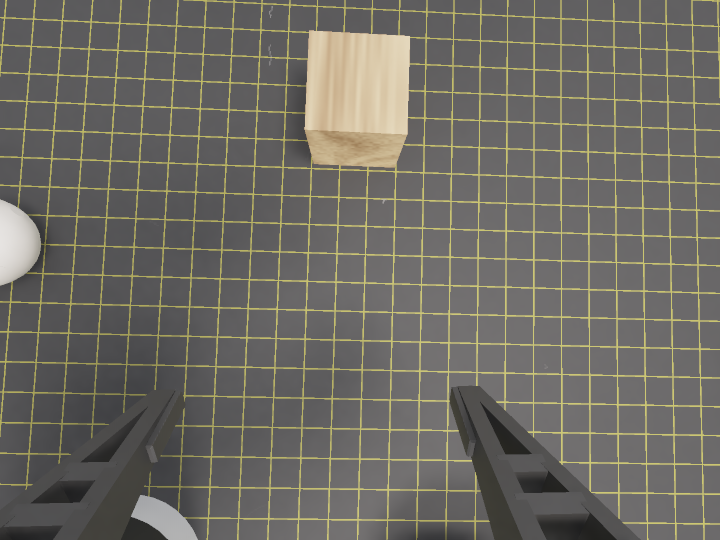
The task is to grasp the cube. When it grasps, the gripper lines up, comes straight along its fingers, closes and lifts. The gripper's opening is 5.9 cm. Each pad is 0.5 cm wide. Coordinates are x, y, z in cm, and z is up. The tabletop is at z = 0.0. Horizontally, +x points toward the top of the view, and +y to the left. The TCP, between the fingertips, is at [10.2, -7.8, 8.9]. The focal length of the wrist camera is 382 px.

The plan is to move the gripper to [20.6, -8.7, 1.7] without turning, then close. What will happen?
It's held firmly, and lifts cleanly.

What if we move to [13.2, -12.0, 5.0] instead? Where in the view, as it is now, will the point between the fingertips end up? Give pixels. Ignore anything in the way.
[455, 272]

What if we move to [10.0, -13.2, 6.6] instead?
[515, 381]
